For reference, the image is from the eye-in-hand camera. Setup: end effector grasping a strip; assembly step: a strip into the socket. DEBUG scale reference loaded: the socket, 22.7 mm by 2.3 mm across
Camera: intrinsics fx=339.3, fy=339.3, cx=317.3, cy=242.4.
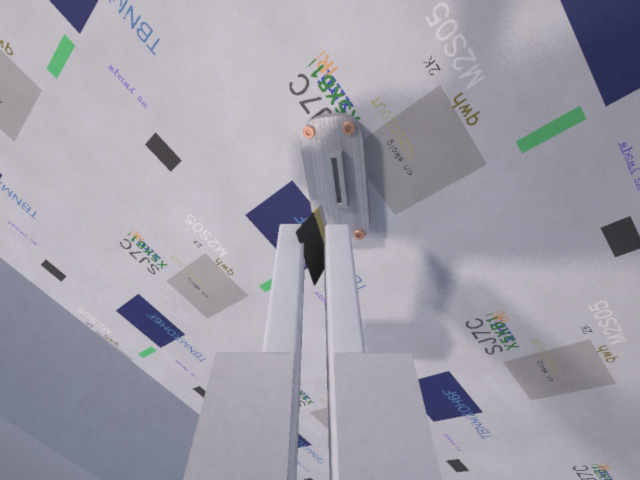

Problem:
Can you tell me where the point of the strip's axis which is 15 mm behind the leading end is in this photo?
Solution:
(316, 243)
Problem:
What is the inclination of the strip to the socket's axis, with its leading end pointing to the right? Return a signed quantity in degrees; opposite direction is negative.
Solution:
6
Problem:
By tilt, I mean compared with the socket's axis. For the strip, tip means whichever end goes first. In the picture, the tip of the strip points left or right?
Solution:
right
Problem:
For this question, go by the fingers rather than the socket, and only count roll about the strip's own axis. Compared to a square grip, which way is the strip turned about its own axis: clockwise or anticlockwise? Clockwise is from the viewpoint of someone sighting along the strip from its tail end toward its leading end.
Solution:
Anticlockwise
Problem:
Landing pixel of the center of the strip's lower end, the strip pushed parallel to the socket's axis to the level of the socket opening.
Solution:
(338, 200)
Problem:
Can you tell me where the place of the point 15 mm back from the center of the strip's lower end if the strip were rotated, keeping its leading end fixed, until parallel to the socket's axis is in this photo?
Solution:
(319, 247)
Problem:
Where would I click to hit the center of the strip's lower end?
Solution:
(327, 227)
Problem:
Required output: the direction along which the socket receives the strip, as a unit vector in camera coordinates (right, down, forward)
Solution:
[0.22, -0.53, 0.82]
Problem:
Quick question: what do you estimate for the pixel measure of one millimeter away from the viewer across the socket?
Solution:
2.0
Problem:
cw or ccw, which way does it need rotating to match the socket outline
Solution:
cw
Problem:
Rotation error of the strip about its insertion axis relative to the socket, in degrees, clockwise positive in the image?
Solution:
-10
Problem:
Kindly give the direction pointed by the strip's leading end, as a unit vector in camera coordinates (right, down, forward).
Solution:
[0.29, -0.43, 0.85]
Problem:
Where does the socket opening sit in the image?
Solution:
(336, 181)
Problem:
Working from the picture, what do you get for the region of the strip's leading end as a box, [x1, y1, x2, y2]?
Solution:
[318, 203, 335, 250]
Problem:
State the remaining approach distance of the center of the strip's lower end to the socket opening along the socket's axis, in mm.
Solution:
26.9 mm
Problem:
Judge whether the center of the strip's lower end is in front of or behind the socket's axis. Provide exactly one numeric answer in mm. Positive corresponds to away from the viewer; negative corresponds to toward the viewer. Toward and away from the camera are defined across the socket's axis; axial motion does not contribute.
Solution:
8.6
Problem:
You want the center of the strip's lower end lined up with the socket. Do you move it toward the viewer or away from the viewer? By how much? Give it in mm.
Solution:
8.6 mm toward
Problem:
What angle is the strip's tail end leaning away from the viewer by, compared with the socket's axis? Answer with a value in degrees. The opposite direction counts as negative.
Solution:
-4
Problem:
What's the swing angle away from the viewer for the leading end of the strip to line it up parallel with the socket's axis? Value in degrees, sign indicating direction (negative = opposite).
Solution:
-4
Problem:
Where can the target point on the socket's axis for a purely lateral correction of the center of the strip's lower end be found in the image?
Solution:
(324, 207)
